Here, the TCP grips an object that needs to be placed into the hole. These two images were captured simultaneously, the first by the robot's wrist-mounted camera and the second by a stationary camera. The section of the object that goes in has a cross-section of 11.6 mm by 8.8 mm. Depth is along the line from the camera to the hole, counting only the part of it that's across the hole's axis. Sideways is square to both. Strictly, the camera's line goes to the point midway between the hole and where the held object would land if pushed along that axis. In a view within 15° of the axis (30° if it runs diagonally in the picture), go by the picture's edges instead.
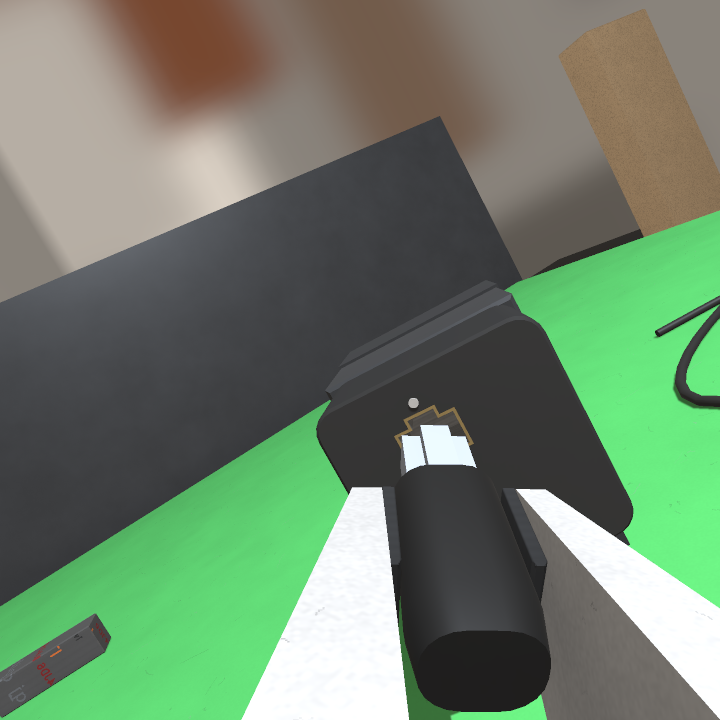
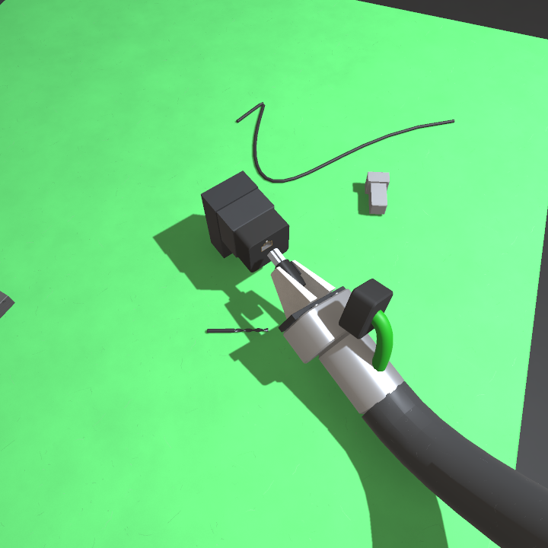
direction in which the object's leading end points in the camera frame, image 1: [0.01, -0.35, 0.94]
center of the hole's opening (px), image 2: (266, 246)
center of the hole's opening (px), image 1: (433, 439)
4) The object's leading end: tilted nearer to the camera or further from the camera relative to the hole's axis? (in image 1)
nearer
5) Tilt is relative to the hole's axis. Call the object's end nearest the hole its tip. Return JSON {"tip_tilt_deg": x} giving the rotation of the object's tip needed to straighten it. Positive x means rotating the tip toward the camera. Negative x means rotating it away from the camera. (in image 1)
{"tip_tilt_deg": -11}
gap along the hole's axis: 9.2 mm
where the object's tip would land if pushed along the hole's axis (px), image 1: (431, 435)
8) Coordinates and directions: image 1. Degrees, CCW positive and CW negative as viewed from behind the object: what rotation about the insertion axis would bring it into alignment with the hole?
30°
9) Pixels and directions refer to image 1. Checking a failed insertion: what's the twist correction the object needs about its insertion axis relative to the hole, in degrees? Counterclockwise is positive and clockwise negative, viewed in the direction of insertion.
30°
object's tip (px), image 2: (272, 251)
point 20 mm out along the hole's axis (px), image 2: (278, 259)
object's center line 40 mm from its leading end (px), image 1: (472, 626)
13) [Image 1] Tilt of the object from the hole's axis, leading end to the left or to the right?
left
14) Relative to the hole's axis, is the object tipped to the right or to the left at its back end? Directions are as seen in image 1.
right
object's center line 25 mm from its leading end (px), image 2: (287, 271)
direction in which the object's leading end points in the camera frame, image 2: [-0.59, -0.78, 0.22]
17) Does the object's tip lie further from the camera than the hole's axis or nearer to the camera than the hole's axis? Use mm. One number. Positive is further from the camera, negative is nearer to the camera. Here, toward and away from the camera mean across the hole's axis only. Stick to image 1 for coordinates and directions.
-1.0
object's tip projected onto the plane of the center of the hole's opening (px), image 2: (266, 245)
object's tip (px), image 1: (432, 451)
